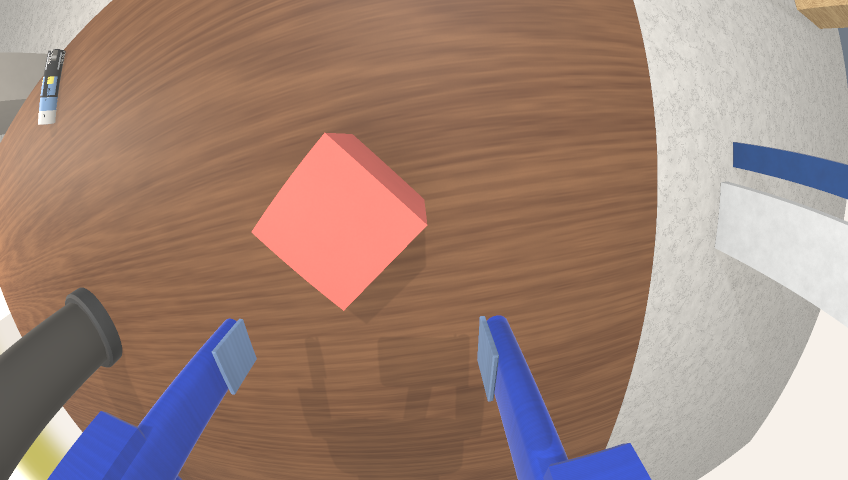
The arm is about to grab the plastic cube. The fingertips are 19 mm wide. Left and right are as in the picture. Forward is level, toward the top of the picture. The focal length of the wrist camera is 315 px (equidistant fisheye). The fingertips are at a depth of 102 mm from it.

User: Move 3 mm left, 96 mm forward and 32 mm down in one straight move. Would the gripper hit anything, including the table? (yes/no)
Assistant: no
